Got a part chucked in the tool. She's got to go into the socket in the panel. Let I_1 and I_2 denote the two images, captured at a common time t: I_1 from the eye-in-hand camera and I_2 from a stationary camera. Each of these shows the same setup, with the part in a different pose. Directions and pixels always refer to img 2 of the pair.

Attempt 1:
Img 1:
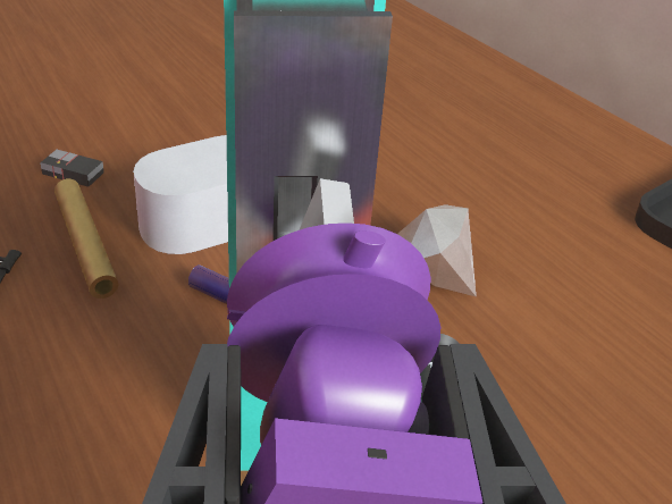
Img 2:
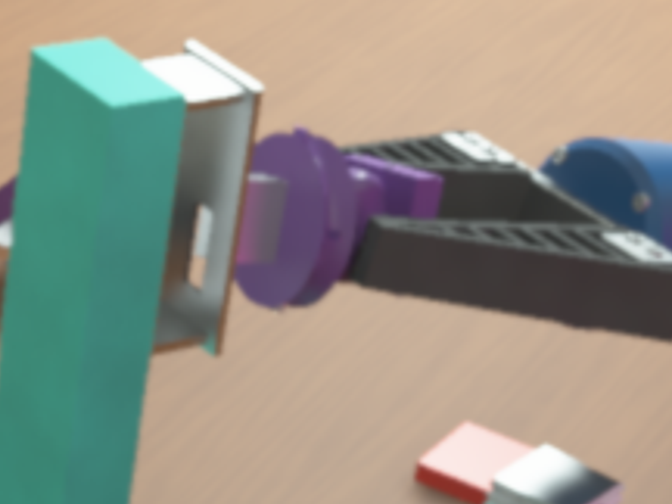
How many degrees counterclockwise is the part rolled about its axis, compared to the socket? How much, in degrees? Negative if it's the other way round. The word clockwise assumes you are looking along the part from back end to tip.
-13

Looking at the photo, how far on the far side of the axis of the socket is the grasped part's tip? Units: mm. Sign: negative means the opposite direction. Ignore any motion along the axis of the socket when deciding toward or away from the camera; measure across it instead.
2

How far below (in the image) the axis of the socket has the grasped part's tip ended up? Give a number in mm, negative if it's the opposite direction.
-7

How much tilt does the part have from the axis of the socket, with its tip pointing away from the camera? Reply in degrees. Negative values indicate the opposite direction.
-6
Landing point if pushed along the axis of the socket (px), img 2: (196, 219)
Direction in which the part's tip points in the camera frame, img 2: [-0.78, 0.04, -0.63]

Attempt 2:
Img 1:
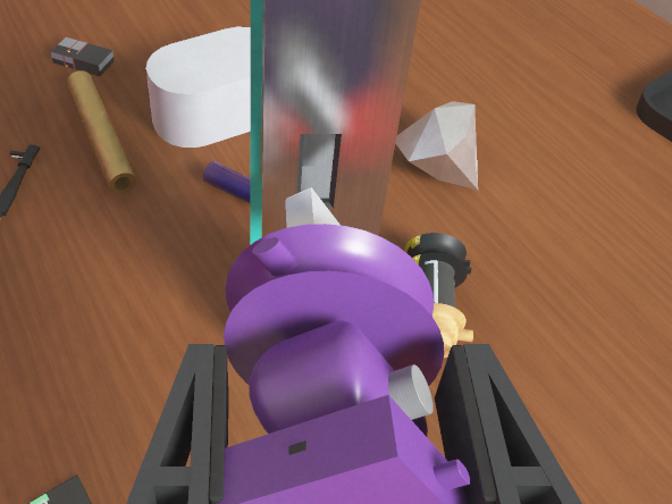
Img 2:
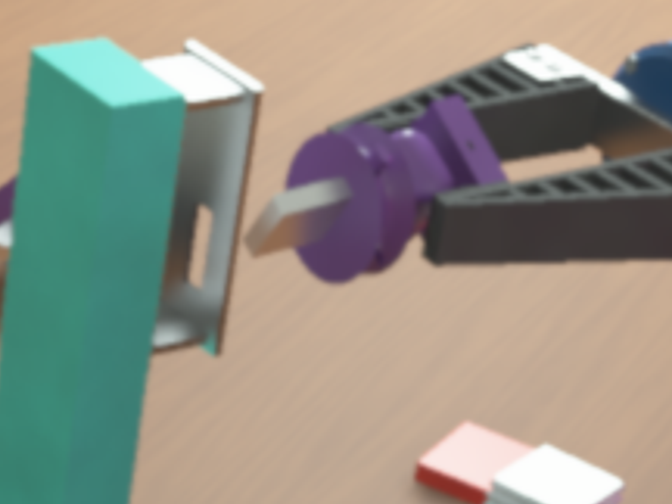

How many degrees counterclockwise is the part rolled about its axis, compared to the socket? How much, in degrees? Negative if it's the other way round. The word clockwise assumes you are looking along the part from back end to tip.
32

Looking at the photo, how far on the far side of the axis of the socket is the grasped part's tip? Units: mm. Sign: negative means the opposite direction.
-1

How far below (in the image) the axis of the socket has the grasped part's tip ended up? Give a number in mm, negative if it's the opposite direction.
-2

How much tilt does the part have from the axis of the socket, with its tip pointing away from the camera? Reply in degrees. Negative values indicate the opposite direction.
2
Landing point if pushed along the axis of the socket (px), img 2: (207, 237)
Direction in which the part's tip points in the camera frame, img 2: [-0.83, 0.28, -0.48]

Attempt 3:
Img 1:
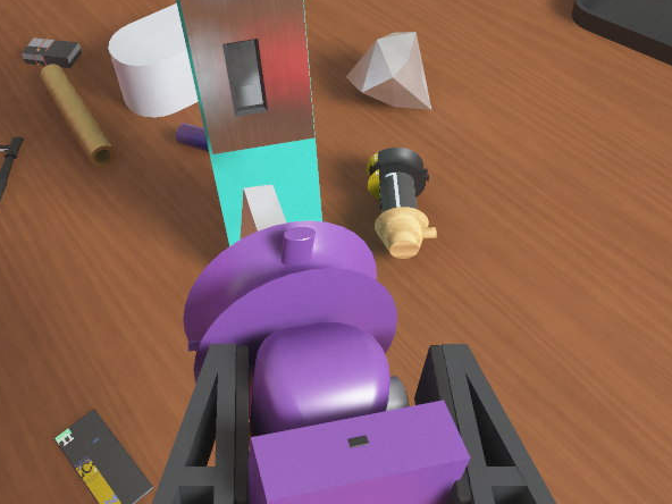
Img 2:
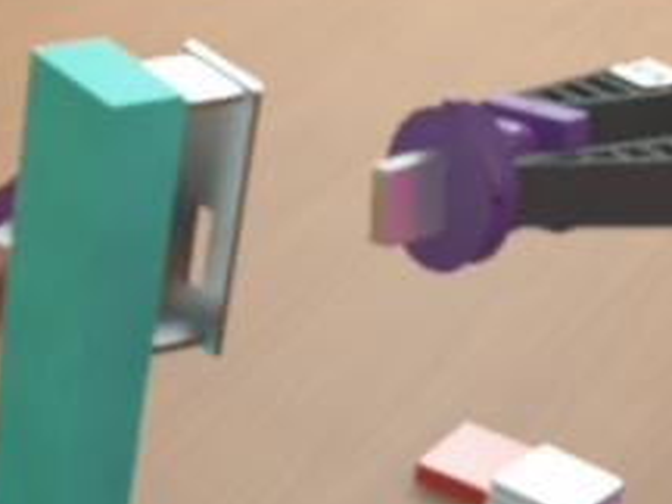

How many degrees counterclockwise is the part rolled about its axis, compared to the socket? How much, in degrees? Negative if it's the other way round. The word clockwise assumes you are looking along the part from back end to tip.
-10

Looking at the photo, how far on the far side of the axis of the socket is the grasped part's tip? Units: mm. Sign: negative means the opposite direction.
-5

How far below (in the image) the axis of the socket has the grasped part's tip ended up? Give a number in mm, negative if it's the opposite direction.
-1

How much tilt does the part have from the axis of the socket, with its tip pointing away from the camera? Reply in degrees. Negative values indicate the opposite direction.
-6
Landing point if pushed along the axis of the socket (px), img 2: (215, 238)
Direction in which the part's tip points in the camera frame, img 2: [-0.75, 0.28, -0.60]

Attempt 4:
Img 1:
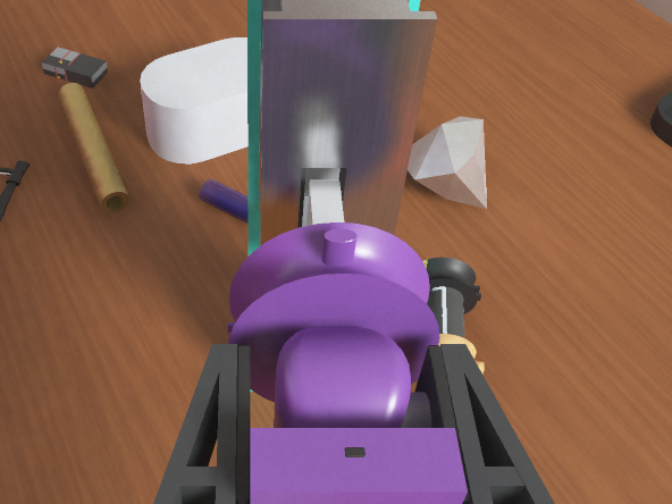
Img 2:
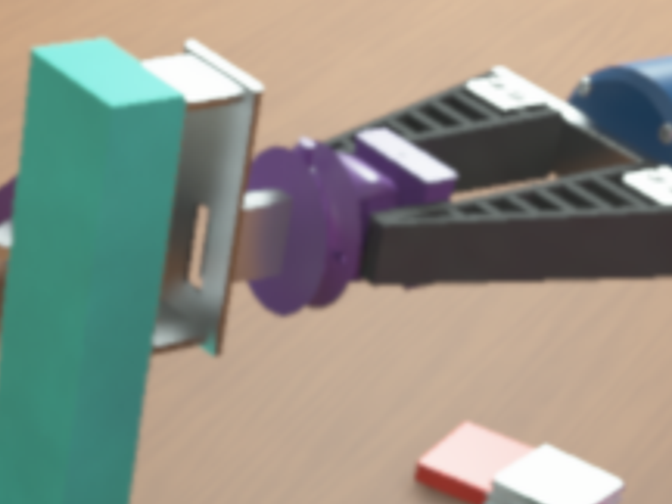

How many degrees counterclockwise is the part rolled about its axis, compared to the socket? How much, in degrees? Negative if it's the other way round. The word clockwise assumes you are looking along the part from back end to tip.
0

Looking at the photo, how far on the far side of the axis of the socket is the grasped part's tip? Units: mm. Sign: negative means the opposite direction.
0

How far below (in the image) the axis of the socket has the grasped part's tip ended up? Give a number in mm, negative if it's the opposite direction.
0

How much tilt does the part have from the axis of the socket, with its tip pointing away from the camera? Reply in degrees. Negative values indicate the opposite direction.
0
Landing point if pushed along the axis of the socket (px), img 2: (205, 246)
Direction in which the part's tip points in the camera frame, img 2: [-0.82, 0.22, -0.53]
